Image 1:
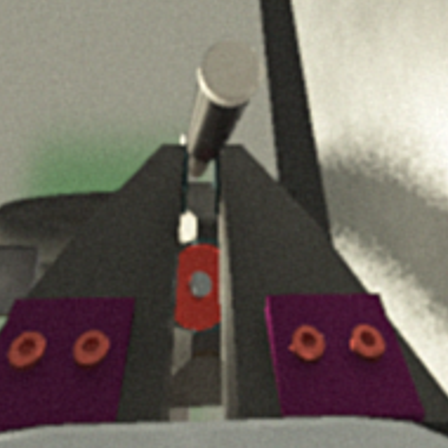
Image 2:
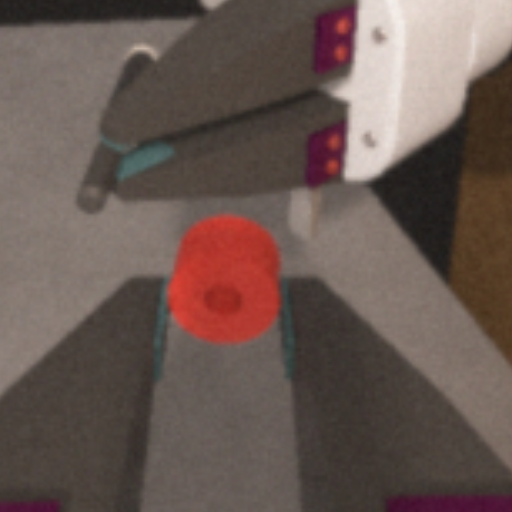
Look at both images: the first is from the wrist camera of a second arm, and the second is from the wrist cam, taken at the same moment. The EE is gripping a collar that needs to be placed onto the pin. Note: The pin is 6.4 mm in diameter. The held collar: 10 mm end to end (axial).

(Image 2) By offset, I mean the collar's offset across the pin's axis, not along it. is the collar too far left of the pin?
no
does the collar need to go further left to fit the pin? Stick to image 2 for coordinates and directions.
yes
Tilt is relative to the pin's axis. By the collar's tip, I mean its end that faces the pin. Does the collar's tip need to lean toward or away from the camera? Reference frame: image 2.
It needs to lean away from the camera.
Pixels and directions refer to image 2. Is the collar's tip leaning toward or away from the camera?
It's leaning toward the camera.
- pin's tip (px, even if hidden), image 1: [196, 166]
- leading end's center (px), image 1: [199, 286]
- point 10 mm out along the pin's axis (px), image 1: [194, 172]
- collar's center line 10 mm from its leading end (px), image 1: [201, 282]
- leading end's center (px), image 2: [229, 257]
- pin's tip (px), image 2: [89, 203]
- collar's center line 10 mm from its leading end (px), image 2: [223, 298]
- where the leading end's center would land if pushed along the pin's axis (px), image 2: [229, 217]
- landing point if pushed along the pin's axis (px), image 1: [202, 287]
